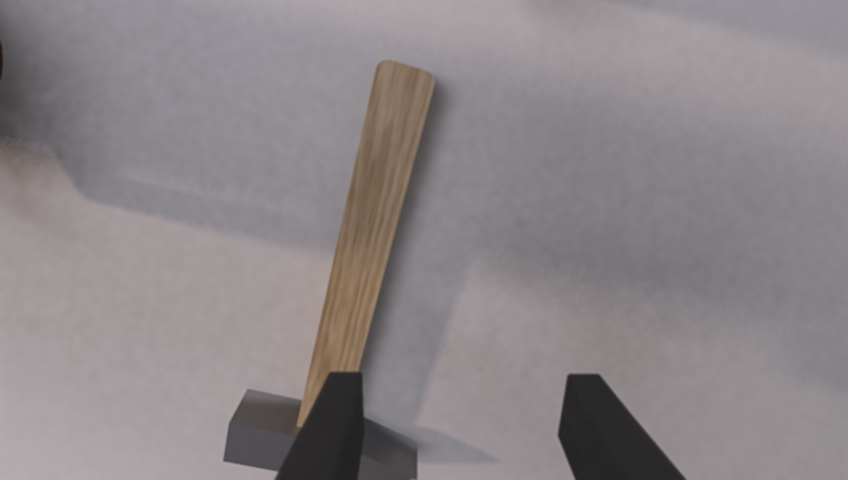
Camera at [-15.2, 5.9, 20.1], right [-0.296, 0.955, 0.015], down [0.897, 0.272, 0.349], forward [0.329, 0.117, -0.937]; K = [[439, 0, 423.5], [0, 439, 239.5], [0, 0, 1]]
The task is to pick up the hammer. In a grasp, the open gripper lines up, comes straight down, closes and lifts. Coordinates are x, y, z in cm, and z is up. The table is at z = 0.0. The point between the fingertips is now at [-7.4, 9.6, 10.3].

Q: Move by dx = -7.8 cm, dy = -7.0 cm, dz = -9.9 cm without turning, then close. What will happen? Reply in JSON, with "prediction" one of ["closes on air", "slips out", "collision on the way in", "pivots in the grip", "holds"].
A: {"prediction": "collision on the way in"}

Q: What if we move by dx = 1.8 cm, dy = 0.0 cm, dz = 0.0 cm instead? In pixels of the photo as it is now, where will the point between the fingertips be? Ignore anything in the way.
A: [443, 454]

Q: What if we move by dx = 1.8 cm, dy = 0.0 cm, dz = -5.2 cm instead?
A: [435, 350]
